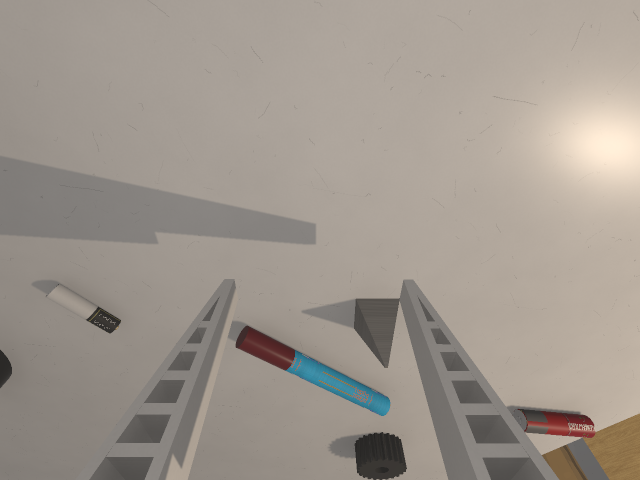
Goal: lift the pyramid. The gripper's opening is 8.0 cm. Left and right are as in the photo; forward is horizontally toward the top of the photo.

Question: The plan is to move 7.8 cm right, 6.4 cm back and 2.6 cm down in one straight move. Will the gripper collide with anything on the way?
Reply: Yes
